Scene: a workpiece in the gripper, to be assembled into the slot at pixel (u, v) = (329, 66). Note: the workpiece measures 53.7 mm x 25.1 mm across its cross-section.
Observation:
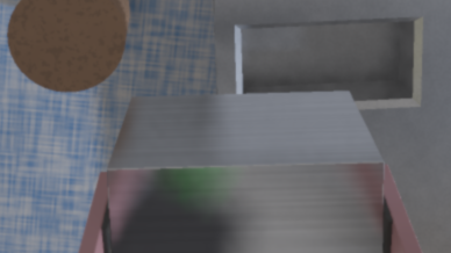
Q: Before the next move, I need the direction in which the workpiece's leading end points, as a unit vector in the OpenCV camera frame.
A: [0.00, -0.15, 0.99]
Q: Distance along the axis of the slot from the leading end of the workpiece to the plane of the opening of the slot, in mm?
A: 42.3 mm
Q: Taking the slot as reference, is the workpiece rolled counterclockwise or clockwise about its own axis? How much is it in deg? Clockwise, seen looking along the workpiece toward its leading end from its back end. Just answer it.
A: 0°
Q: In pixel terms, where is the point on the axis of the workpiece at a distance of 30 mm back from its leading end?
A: [245, 204]
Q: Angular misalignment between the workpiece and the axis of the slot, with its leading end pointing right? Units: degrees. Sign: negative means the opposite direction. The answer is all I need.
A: 2
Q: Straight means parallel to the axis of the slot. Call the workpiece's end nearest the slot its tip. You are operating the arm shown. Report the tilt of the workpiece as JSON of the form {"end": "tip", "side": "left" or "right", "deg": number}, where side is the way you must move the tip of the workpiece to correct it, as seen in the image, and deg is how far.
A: {"end": "tip", "side": "left", "deg": 2}
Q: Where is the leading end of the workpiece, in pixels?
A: [241, 141]
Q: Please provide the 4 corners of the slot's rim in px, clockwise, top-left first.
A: [241, 31], [416, 22], [414, 100], [243, 109]
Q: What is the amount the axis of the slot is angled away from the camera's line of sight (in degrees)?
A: 24°
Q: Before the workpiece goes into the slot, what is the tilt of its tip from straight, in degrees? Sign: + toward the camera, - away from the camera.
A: -3°
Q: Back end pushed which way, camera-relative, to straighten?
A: Away from the camera.
